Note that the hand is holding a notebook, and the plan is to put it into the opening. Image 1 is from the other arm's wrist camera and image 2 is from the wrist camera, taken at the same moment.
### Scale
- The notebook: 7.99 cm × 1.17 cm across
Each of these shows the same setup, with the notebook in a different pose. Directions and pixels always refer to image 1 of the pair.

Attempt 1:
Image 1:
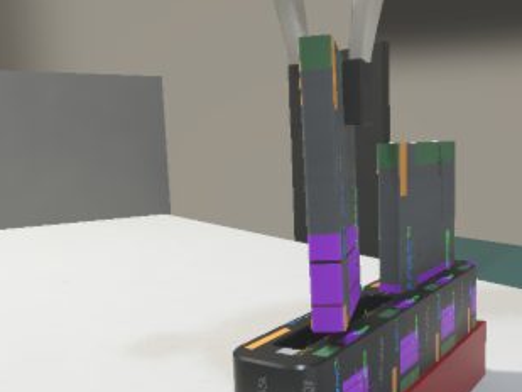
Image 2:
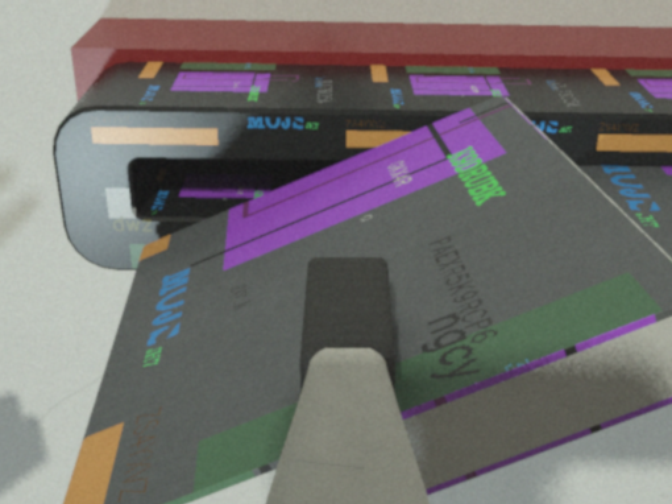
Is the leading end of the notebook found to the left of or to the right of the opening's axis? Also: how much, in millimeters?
0.1 mm right
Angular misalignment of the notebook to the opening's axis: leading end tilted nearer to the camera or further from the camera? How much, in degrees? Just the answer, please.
4.8° nearer
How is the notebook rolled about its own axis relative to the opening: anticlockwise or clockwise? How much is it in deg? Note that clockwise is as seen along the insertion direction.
22.9° anticlockwise
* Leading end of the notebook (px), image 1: x=340, y=309
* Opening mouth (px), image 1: x=340, y=317

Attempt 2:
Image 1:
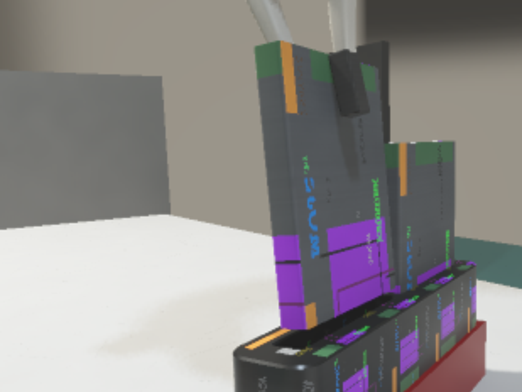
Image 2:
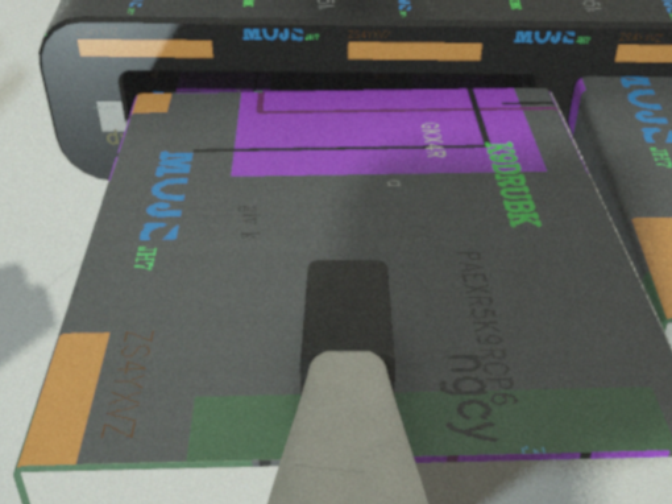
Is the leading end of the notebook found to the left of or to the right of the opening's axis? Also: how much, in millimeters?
2.0 mm right
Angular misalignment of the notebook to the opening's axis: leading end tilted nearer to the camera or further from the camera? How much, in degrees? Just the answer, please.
4.0° nearer
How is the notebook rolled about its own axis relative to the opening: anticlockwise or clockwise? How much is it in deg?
0.6° anticlockwise
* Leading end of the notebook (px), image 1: x=345, y=305
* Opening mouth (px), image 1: x=340, y=317

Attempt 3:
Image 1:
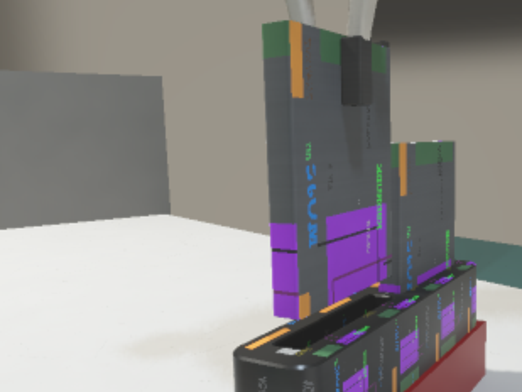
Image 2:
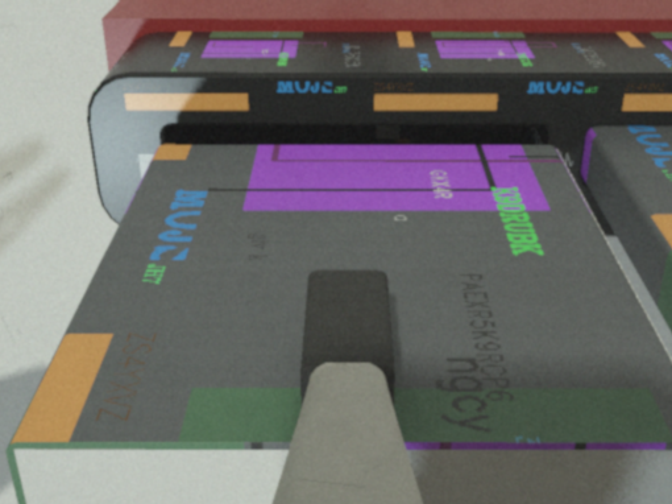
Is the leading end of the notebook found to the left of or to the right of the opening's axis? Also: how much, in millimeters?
0.0 mm
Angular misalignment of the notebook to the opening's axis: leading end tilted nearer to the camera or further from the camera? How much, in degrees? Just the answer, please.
0.0°
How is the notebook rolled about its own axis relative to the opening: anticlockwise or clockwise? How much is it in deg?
0.0°
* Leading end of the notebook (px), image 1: x=340, y=292
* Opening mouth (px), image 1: x=340, y=317

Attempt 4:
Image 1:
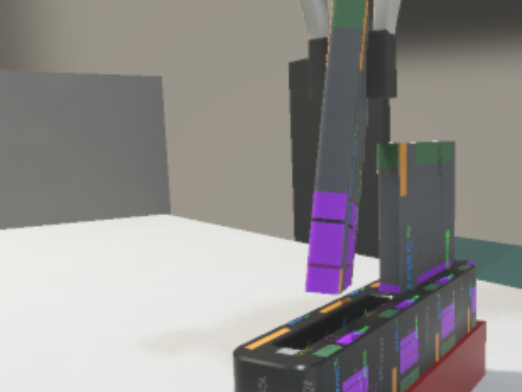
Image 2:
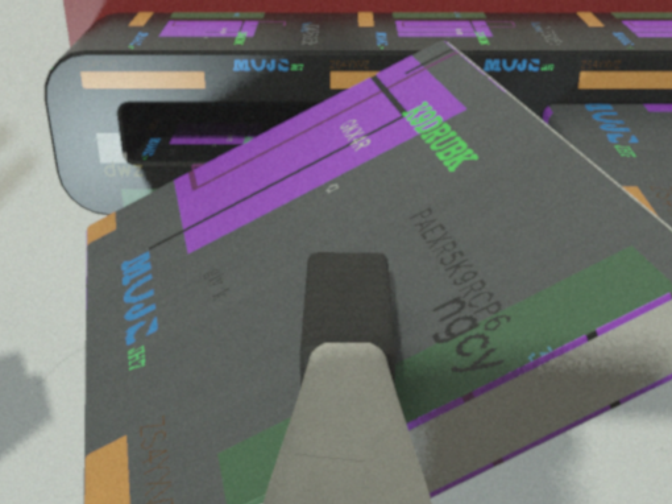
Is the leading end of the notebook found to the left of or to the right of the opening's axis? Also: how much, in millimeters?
3.2 mm left
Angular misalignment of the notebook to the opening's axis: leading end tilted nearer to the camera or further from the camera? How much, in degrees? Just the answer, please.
10.3° nearer
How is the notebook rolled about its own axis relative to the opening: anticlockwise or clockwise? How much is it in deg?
24.2° anticlockwise
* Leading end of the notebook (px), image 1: x=331, y=287
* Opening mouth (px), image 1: x=340, y=317

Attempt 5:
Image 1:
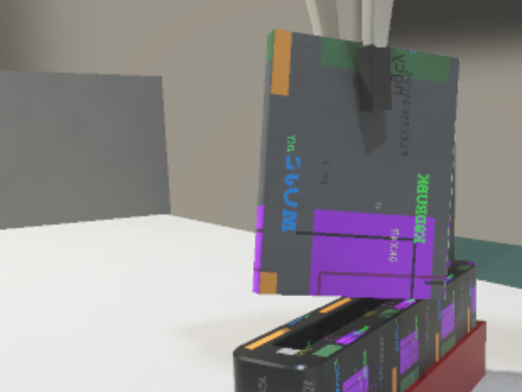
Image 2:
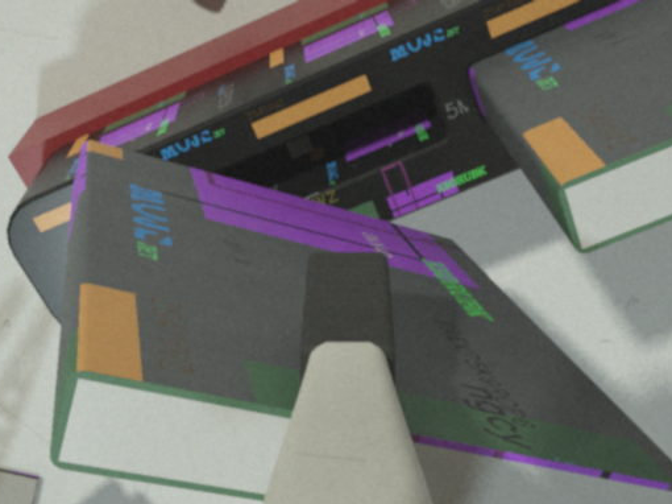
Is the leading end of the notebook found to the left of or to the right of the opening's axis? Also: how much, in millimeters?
4.4 mm right
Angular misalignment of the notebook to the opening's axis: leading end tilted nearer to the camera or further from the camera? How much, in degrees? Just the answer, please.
8.5° nearer
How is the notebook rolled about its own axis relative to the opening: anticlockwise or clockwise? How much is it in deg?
41.6° clockwise
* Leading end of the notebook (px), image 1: x=351, y=295
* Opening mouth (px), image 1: x=340, y=317

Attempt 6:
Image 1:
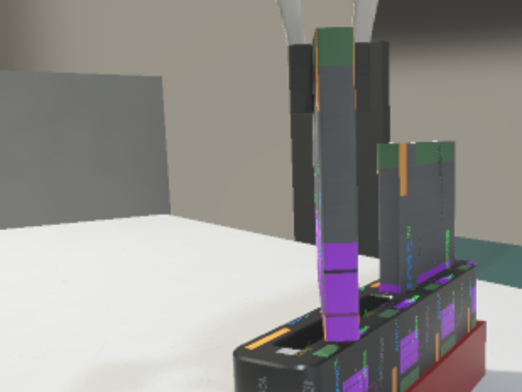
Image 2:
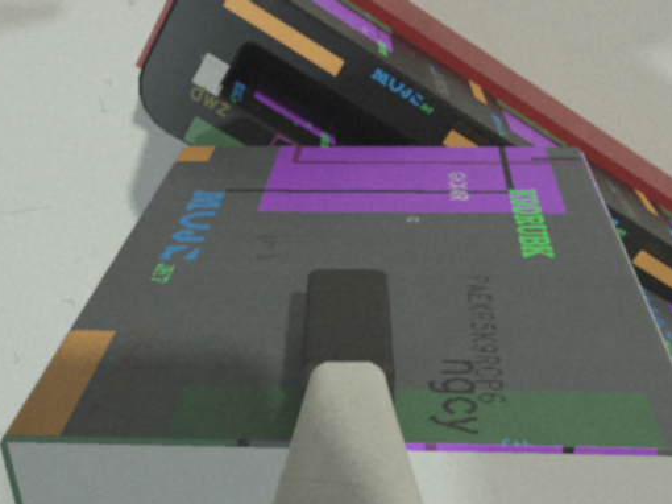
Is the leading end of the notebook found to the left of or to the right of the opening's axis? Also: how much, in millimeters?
2.0 mm left
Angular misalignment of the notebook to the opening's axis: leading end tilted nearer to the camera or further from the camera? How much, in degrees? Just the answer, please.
3.4° further
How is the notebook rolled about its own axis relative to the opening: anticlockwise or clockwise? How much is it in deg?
32.8° anticlockwise
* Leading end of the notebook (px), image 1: x=335, y=302
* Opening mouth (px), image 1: x=340, y=317
